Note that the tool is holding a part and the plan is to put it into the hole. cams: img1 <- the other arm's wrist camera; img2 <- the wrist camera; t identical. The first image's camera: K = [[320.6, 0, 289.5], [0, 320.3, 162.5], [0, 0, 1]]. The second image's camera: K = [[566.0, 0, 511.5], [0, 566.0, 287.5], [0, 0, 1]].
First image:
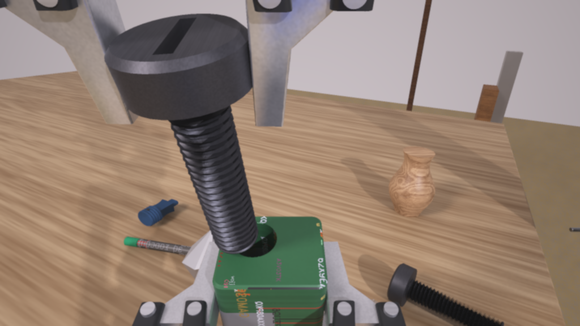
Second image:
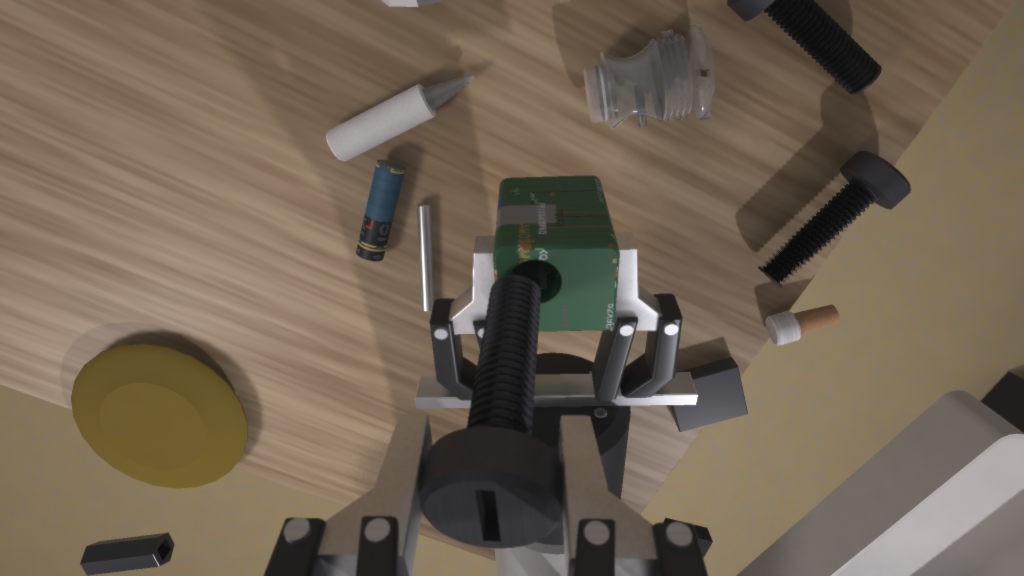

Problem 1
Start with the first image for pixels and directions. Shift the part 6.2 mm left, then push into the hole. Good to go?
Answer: No. That move goes the wrong way. Swing the part's tail end 5° right and 5° to the far side, pivoting on its tip. Move the part 6.2 mm right. Then guide it straight in.
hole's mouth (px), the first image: (254, 238)
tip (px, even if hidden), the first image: (236, 236)
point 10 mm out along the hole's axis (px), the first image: (252, 220)
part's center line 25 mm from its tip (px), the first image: (222, 188)
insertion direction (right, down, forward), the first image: [0.00, 0.81, 0.59]
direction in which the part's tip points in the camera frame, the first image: [0.07, 0.75, 0.66]
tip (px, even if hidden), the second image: (515, 293)
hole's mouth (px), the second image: (534, 282)
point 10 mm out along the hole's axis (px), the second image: (535, 301)
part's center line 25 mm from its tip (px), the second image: (508, 352)
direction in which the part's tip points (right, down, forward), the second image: [0.08, -0.64, 0.76]
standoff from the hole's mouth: 3.3 mm
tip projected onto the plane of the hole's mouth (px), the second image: (515, 287)
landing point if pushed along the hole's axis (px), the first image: (237, 242)
